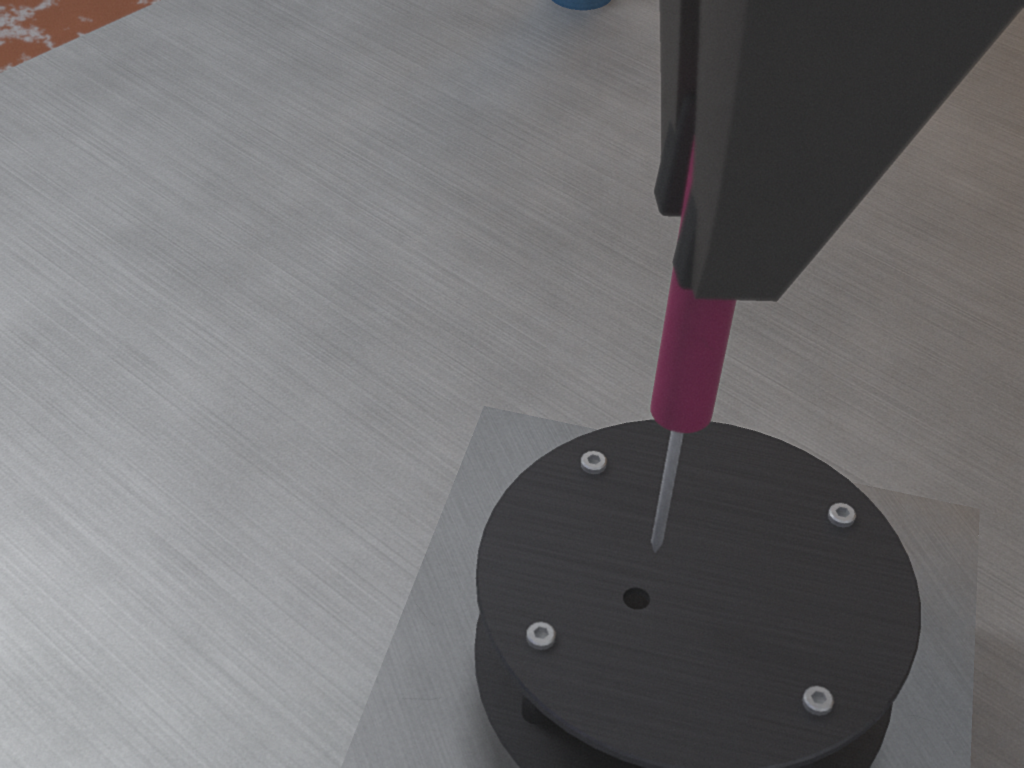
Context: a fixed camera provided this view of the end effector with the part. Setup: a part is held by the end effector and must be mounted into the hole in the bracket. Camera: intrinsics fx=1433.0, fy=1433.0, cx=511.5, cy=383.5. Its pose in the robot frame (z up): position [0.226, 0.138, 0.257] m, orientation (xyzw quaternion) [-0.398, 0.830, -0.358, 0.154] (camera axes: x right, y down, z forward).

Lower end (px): (655, 552)
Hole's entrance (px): (636, 598)
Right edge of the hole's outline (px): (650, 600)
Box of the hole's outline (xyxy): [622, 587, 650, 609]
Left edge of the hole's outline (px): (622, 596)
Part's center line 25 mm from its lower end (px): (674, 449)
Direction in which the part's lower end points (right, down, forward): [-0.05, 0.71, 0.70]

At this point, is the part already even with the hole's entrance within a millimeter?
No
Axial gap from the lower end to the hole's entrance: 11.9 mm
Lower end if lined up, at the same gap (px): (643, 554)
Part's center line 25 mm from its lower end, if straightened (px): (671, 448)
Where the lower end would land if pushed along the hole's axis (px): (648, 596)

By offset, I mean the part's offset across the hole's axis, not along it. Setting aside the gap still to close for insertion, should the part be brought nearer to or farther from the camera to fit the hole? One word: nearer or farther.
nearer

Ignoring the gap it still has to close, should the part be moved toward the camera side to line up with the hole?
Yes

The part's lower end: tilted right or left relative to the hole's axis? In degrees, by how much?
1° left

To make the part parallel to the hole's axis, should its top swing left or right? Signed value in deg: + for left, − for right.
1

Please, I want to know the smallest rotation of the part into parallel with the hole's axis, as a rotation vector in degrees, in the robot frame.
[0, 1, 0]

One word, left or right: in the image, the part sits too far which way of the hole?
right

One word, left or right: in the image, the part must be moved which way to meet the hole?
left

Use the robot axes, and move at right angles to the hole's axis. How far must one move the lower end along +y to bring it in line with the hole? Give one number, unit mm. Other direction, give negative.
1.9

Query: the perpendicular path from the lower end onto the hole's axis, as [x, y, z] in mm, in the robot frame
[0.9, 1.9, 0.0]
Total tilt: 1°
